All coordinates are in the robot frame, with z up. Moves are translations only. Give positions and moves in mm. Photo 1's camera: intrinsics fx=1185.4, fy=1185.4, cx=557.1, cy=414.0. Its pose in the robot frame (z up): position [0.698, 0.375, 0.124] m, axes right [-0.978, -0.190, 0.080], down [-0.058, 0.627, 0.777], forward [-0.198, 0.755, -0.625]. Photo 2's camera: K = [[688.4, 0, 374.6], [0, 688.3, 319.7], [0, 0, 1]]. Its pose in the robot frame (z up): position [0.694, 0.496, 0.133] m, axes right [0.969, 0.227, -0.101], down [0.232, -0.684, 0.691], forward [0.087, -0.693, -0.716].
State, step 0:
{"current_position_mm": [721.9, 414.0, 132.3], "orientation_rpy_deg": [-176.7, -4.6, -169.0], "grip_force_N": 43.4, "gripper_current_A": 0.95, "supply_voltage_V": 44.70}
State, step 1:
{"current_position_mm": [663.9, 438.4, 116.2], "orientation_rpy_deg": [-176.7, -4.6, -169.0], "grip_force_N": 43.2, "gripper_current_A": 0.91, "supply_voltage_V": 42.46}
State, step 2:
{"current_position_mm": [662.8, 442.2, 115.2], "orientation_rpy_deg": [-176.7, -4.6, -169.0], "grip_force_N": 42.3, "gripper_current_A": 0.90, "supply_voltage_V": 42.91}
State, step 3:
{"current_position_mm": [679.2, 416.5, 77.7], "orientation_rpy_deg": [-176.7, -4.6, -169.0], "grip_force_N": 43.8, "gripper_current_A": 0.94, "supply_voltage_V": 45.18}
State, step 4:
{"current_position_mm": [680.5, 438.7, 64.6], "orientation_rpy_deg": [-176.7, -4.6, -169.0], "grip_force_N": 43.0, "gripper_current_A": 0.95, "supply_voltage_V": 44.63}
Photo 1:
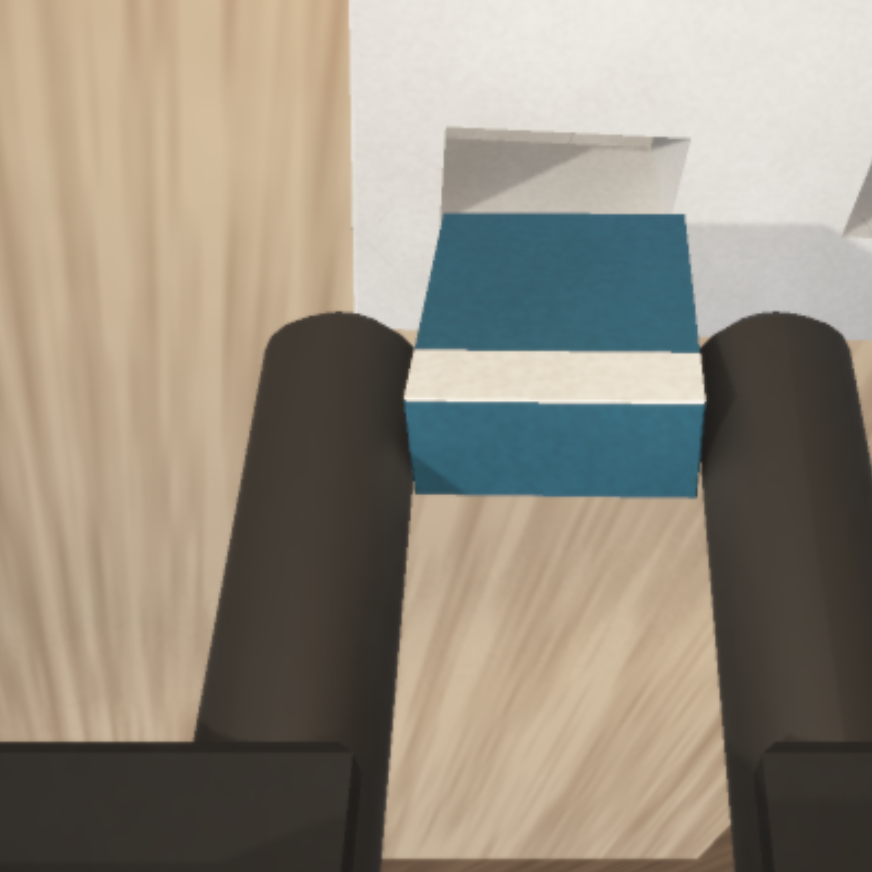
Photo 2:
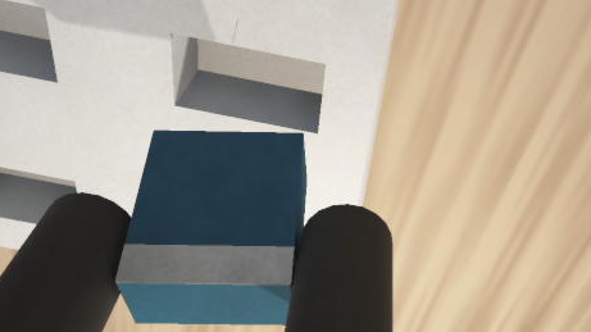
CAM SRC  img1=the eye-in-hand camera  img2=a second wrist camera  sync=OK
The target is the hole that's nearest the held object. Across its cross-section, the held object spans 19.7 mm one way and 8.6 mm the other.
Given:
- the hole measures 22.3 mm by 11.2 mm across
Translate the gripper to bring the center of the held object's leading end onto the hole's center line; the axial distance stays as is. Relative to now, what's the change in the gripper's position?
[-1.7, 3.2, 0.0]

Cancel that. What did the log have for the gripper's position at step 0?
[721.9, 414.0, 132.3]

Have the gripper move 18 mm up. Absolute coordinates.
[680.5, 438.7, 82.6]
